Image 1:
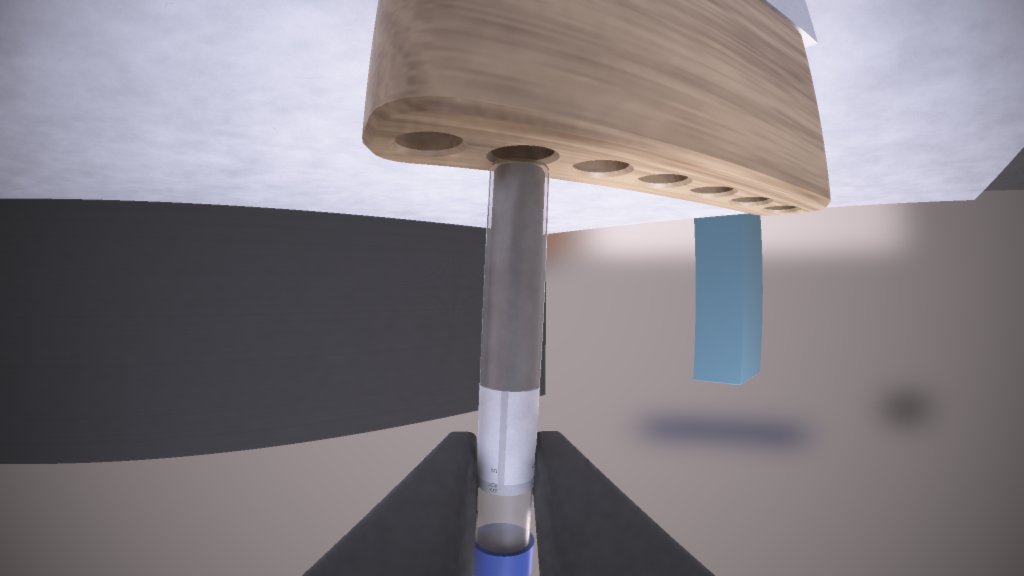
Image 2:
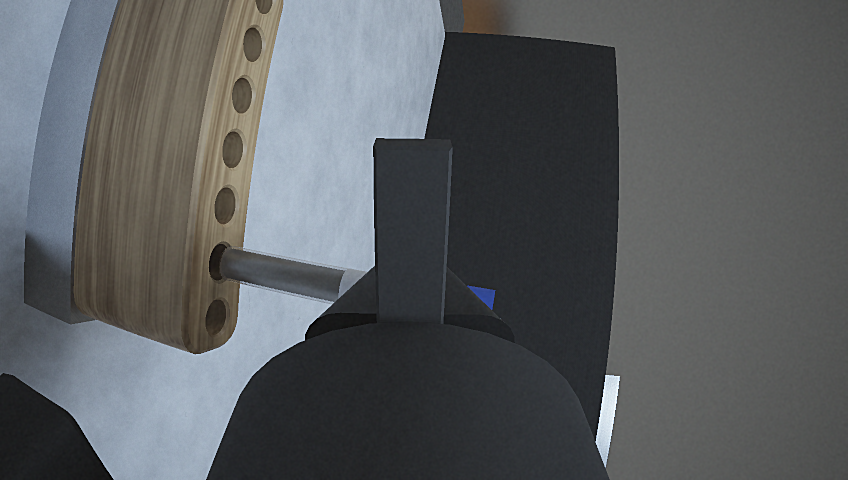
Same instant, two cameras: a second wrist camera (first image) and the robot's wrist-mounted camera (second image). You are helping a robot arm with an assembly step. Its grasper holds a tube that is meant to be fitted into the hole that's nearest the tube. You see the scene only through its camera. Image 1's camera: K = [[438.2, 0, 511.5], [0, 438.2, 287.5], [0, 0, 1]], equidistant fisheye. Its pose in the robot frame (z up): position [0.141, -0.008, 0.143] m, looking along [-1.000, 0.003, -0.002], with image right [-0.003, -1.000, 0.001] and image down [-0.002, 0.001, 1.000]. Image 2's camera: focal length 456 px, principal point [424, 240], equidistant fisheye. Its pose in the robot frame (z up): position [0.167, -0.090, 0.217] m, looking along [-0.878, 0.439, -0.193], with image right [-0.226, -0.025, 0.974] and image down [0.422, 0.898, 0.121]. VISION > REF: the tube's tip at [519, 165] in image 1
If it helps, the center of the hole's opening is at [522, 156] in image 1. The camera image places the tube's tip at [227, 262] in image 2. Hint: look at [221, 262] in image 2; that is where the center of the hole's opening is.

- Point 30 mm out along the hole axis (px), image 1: [523, 293]
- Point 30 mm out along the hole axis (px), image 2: [289, 274]
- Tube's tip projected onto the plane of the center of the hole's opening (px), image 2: [224, 262]
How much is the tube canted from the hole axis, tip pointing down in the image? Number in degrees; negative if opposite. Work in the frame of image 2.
-2
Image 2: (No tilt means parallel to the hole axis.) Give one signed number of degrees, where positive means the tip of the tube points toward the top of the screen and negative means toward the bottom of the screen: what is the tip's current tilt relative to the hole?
2
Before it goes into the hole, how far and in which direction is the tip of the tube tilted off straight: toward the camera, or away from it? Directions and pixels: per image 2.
2° toward the camera
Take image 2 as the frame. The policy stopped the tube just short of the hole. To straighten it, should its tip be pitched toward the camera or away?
Its tip should be pitched away from the camera.
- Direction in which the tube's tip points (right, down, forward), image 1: [0.05, -1.00, -0.01]
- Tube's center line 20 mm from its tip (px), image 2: [272, 272]
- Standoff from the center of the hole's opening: 2 mm
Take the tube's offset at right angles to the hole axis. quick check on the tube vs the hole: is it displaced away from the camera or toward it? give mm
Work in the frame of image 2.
away from the camera, 2 mm
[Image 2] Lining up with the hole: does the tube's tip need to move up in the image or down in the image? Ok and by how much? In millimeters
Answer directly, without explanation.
0 mm
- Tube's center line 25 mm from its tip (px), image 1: [514, 277]
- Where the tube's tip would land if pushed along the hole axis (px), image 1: [519, 158]
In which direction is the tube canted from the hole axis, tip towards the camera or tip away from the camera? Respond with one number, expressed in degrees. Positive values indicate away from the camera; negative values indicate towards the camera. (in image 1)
-1
